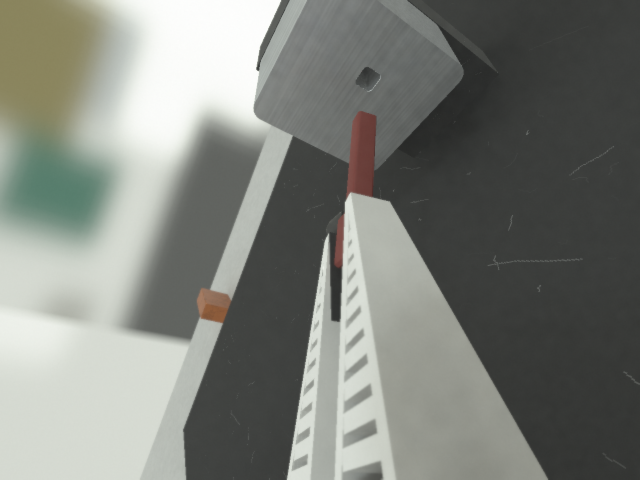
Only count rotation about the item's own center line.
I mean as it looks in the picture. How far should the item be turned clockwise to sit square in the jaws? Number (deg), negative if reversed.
0
